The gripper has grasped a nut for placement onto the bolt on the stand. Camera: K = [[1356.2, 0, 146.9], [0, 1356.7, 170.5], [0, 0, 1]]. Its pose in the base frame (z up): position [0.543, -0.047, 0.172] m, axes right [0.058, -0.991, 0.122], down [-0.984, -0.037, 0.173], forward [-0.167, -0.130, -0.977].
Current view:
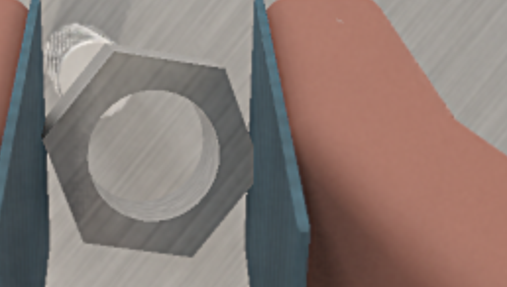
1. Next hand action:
It's lined up and straight, so guide it straight on.

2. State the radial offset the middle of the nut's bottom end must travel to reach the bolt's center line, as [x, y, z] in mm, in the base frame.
[0.2, 0.0, 0.0]

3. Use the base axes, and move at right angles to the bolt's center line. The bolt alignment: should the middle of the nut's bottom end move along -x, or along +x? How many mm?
0.2 mm +x

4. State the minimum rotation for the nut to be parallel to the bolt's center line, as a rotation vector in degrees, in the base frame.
[0, 0, 0]

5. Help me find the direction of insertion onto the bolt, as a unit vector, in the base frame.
[0.00, 0.00, -1.00]
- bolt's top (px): (95, 79)
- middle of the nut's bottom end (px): (142, 140)
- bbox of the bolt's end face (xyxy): [56, 40, 134, 117]
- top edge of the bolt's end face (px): (95, 40)
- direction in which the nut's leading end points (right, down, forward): [-0.12, -0.17, 0.98]
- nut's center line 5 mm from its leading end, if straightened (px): (150, 151)
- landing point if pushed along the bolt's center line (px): (95, 81)
